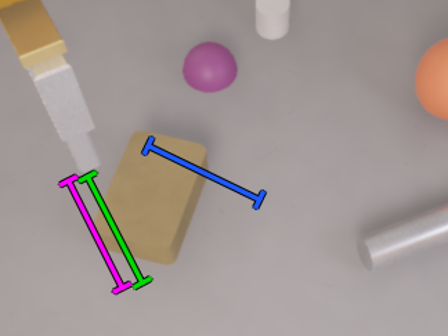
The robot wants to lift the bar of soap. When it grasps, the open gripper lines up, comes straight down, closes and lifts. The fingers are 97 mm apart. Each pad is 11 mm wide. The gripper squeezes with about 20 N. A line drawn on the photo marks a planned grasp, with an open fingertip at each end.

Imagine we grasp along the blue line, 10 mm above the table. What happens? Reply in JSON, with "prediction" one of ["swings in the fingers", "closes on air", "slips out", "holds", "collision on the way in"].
{"prediction": "collision on the way in"}
